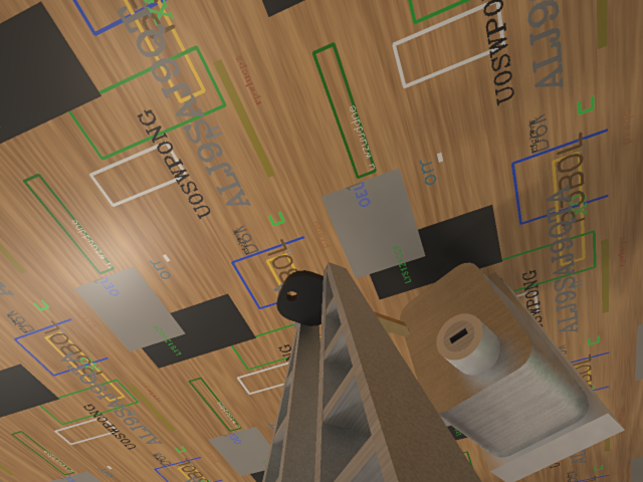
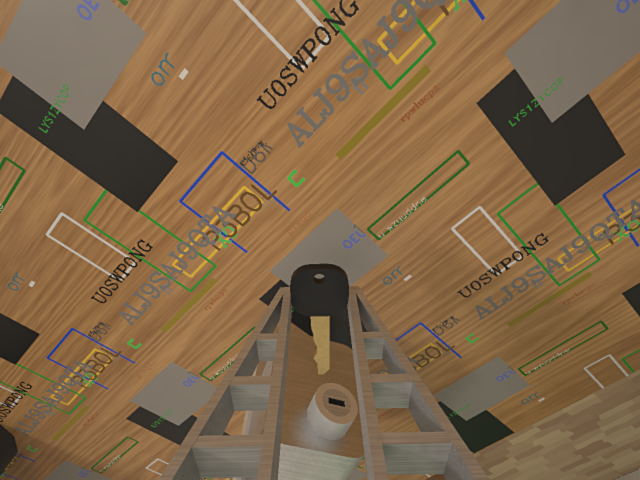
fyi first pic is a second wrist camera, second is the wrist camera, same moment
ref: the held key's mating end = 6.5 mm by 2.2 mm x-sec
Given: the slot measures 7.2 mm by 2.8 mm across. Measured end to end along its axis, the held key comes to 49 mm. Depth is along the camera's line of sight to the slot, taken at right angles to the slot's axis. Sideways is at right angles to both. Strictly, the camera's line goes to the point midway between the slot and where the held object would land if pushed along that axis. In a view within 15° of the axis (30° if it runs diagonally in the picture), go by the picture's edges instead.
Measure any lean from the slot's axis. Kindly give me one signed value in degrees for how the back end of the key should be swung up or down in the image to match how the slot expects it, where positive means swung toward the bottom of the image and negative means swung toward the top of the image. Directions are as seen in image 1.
-19°

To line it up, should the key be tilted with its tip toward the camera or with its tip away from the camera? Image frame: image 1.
Tilt it 7° with its tip away from the camera.

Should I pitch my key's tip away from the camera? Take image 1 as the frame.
Yes.

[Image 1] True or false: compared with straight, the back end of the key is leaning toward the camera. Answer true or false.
false

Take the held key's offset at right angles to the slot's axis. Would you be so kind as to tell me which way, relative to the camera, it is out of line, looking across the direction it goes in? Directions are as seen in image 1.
Away from the camera

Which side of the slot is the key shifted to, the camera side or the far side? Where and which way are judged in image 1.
The far side, 4.6 mm.

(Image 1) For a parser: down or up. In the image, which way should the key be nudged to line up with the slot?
up

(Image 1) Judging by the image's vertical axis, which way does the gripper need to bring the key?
Up

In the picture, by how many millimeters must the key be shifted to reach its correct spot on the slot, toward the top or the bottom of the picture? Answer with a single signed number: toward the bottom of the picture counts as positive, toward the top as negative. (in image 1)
-10.9 mm
